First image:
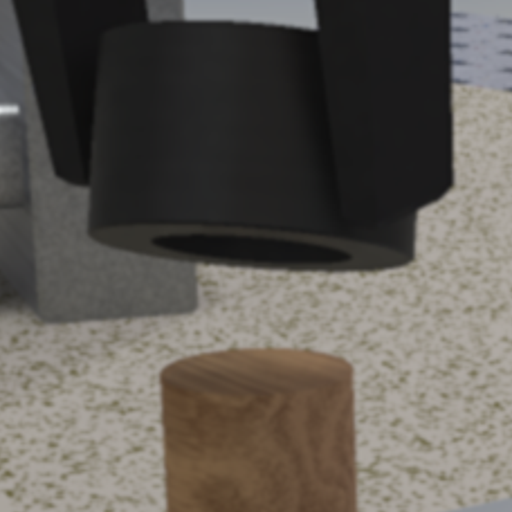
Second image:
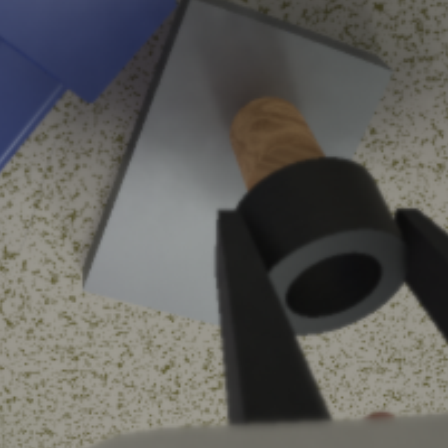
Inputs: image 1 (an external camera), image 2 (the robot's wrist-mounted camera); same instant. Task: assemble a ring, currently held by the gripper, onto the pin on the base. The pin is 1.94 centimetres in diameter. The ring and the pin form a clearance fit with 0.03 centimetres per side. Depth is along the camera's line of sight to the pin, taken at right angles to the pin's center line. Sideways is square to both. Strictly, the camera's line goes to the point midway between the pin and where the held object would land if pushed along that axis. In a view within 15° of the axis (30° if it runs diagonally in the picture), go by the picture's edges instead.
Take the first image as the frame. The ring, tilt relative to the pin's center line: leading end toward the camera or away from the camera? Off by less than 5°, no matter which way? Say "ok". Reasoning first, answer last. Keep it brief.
If it were straight, the ring would be seen about 78° from end-on
It's seen about 97° from end-on
Its rear end leans 97 - 78 = 19° away from the camera, so its leading end points toward the camera
So: toward
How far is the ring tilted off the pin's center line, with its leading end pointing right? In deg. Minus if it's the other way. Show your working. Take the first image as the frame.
Leading end at (251, 249)
10 mm back along its center line: (258, 149)
If it were straight, that would be at (247, 149)
The difference has a component of 10.4 px right
At about 10.22 px/mm, that's 10.4 / 10.22 = 1.0 mm
Its rear end leans asin(1.0 / 10) = 6° that way, so its leading end points left
So: -6
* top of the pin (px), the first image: (257, 370)
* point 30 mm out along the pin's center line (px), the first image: (245, 72)
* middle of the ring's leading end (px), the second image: (304, 213)
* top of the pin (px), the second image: (291, 185)
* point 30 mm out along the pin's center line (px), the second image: (323, 258)
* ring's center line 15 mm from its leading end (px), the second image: (327, 269)
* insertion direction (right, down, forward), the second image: [-0.02, -0.51, 0.86]
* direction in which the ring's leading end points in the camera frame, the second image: [-0.16, -0.75, 0.65]
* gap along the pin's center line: 12.4 mm
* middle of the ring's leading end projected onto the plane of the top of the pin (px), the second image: (292, 185)
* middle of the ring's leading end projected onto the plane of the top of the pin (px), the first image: (256, 370)
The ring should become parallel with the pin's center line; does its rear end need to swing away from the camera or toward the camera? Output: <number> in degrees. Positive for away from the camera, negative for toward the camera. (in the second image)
-20
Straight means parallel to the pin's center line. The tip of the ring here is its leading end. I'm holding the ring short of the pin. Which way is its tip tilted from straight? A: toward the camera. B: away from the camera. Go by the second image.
A
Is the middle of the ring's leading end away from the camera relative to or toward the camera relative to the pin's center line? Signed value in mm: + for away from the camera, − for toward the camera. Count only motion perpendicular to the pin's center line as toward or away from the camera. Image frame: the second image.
0.1
